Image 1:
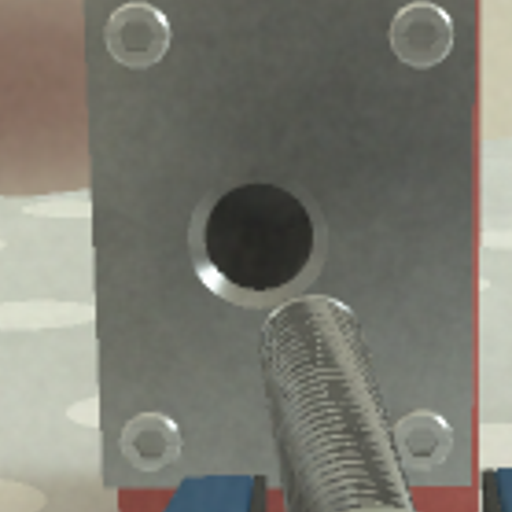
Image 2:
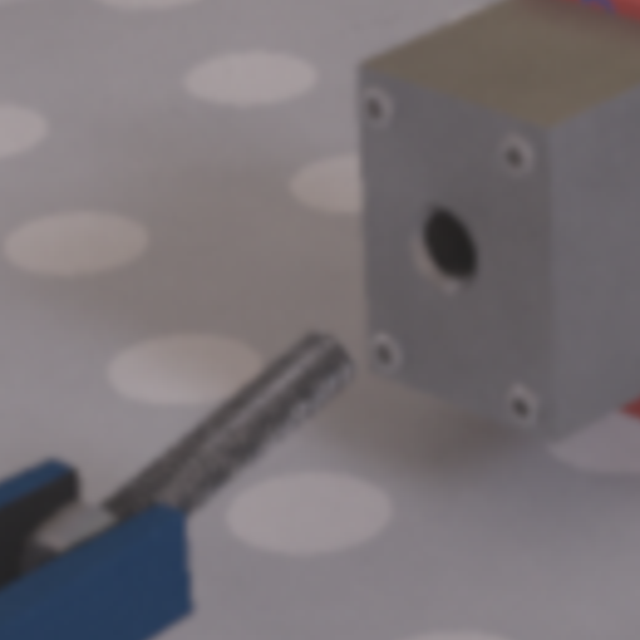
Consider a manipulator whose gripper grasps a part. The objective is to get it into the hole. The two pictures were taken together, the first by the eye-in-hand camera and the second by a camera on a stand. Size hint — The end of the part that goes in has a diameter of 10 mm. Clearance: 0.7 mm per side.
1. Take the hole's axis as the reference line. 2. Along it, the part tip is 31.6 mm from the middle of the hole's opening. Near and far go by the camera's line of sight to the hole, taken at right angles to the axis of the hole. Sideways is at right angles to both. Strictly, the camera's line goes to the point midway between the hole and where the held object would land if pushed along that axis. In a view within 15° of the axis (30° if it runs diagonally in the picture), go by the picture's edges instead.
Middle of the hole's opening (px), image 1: (258, 239)
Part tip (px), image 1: (310, 342)
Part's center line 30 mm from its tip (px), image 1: (340, 470)
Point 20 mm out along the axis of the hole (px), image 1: (249, 275)
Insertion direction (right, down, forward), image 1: [-0.03, -0.28, 0.96]
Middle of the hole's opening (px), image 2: (443, 248)
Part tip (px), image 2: (332, 355)
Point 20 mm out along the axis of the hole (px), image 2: (355, 293)
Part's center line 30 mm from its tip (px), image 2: (207, 459)
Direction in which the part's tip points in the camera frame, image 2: [0.56, -0.47, 0.69]
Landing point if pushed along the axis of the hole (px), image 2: (472, 283)
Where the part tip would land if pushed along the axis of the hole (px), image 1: (316, 278)
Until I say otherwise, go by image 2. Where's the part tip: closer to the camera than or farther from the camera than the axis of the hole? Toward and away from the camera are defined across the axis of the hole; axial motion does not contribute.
Closer
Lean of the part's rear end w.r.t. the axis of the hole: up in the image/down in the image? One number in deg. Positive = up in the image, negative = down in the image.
-10
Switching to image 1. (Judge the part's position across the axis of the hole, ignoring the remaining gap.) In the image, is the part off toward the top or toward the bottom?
Bottom
